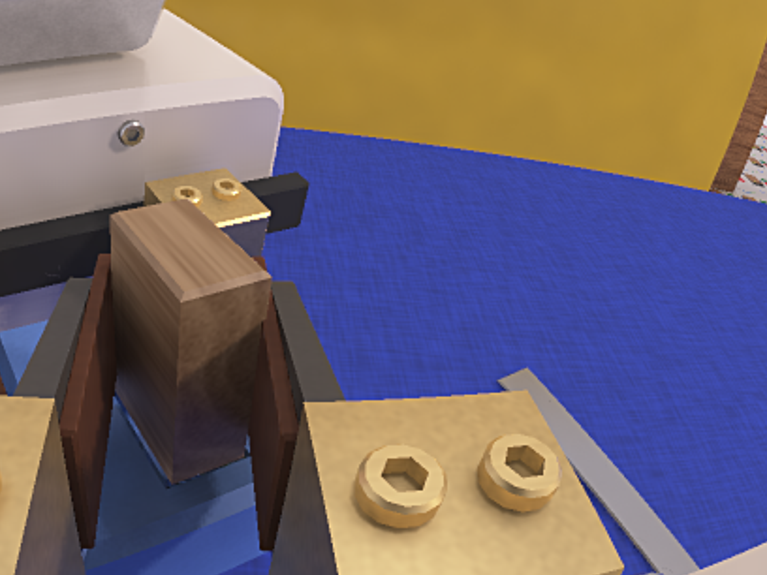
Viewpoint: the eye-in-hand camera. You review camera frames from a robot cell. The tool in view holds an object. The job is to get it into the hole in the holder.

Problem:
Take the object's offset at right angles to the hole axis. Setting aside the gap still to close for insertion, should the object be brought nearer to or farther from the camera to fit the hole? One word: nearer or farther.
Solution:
farther

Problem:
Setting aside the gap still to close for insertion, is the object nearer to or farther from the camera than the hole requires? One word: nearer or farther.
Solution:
nearer

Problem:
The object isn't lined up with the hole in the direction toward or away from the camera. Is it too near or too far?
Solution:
Too near

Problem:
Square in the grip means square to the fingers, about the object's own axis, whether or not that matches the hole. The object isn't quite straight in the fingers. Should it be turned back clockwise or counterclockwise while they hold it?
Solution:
It should be turned back clockwise, 27 degrees.

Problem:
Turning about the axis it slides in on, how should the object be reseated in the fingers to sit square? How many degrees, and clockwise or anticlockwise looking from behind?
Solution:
27 degrees clockwise
